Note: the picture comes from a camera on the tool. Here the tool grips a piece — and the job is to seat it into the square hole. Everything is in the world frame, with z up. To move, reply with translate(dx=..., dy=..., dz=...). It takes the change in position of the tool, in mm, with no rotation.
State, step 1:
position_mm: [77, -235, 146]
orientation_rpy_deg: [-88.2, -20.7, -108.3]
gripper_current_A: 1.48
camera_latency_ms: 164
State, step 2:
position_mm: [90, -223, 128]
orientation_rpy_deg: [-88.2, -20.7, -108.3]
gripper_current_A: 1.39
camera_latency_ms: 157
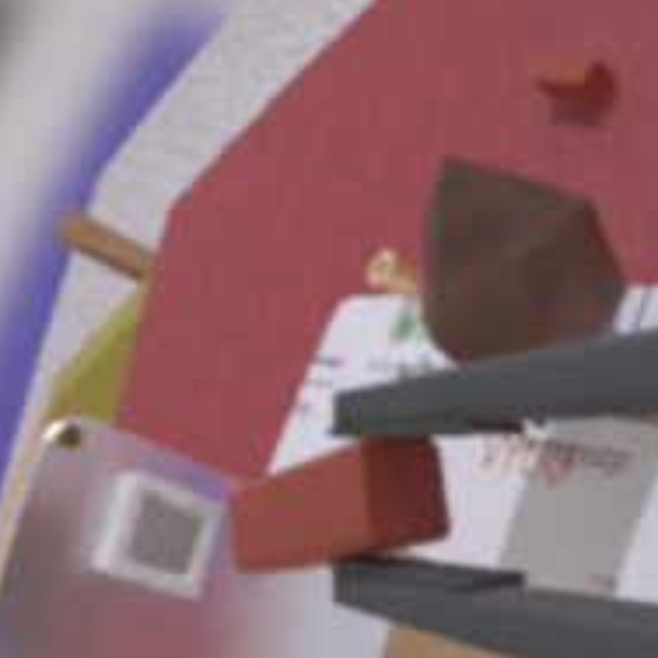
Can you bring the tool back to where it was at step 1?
translate(dx=-13, dy=-12, dz=18)
